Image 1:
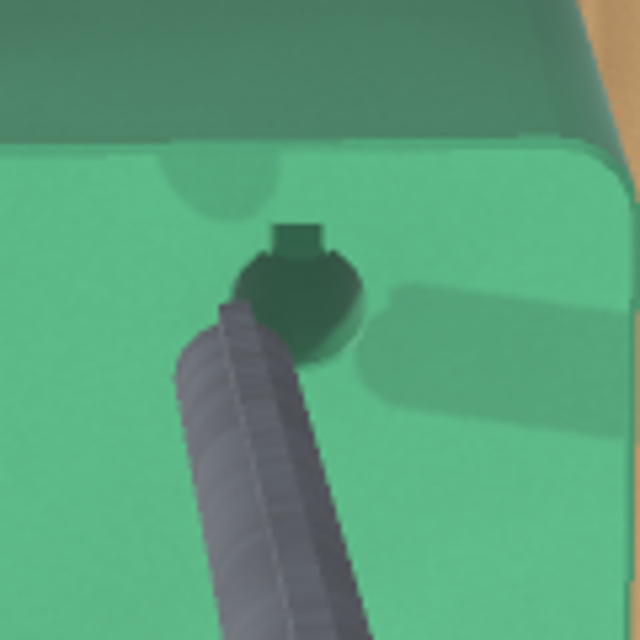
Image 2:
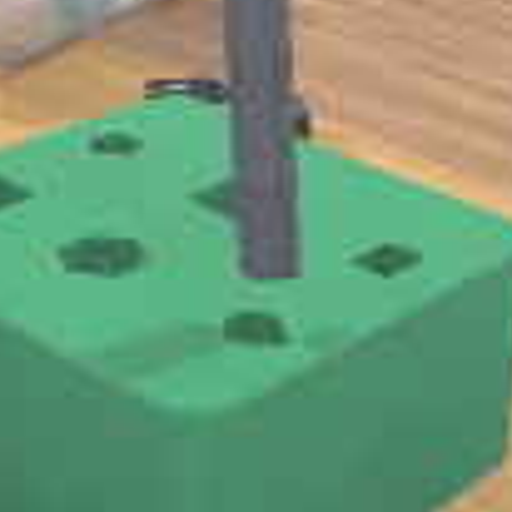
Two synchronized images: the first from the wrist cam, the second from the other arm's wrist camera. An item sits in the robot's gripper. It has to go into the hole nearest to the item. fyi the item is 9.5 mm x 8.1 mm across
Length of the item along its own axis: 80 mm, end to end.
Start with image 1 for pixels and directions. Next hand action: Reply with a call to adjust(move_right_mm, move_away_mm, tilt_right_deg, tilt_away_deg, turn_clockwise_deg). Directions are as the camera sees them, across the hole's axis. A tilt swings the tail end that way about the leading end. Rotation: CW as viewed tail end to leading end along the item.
adjust(4.4, -1.9, -7, 0, 0)
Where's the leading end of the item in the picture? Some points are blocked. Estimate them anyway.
(233, 372)
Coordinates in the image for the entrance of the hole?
(299, 305)
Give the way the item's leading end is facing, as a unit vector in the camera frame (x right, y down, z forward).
[-0.13, -0.29, 0.95]
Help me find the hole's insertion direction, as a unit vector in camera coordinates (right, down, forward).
[-0.01, -0.28, 0.96]
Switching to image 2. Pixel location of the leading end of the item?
(267, 268)
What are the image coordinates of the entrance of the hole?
(253, 326)
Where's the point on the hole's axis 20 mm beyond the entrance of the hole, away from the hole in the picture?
(259, 196)
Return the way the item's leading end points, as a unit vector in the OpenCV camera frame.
[0.02, 0.85, 0.53]
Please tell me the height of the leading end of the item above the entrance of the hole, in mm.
7 mm
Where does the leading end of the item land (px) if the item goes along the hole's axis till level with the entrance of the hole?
(265, 312)
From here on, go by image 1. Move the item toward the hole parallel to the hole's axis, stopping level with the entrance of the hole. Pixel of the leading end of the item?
(236, 329)
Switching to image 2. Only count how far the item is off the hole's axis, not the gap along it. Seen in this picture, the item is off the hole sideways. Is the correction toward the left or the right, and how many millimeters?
Toward the left, 2 mm
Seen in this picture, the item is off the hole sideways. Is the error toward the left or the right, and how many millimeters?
Toward the right, 2 mm
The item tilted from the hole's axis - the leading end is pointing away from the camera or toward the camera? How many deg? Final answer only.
Away, 5°
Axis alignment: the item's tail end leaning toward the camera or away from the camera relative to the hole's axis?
Toward
